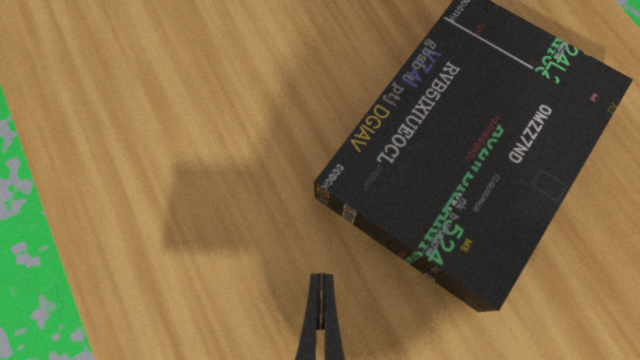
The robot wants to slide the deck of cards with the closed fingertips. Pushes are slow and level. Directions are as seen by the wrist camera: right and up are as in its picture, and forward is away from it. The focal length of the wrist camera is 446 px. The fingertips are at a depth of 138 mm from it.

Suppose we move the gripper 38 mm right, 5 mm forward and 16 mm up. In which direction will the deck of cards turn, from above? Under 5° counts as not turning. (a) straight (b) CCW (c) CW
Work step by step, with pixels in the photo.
The push goes from [321, 278] to [438, 226].
In the photo, it goes mostly right.
The center of mass is at [470, 139].
The push's line passes below the center of mass.
Pushing right, below the center of mass, turns it counterclockwise.
Answer: b

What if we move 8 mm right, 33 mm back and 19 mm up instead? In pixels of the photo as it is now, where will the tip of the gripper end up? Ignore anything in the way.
[356, 226]
